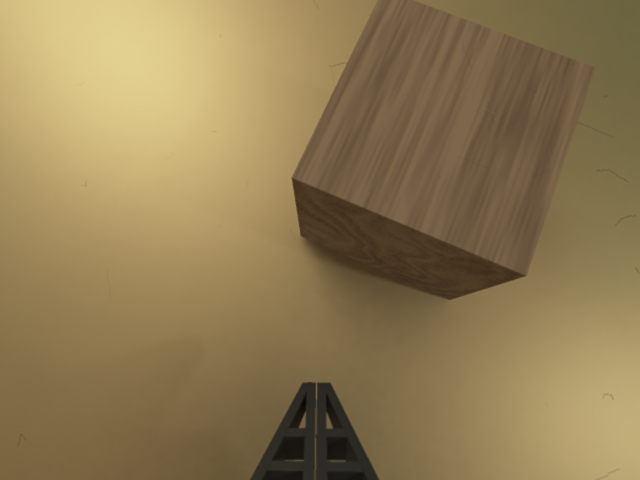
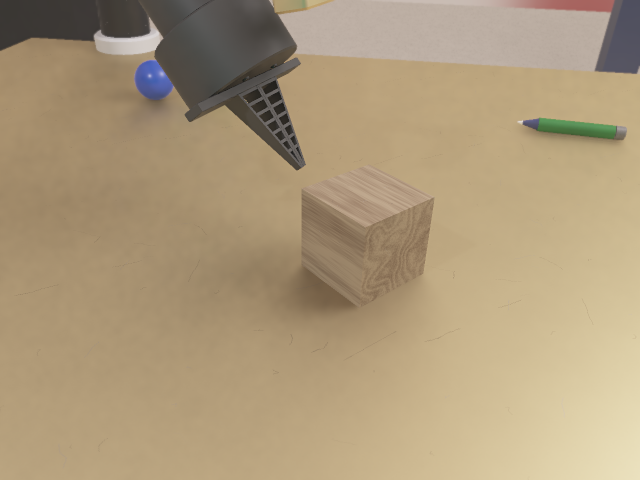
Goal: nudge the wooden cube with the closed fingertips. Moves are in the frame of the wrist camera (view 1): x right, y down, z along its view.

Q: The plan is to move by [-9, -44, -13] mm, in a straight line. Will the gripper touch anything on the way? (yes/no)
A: no

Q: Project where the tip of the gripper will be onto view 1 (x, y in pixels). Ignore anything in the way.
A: [271, 192]

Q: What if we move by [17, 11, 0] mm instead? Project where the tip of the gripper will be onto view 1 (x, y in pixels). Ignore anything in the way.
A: [388, 436]

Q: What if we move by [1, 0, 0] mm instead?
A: [322, 390]

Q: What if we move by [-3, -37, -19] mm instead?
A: [302, 226]

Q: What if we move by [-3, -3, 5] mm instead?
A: [302, 372]

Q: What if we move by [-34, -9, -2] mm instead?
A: [164, 355]

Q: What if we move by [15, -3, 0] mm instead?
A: [379, 378]

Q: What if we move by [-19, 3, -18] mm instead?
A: [213, 439]

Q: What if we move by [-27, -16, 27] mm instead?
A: [226, 304]
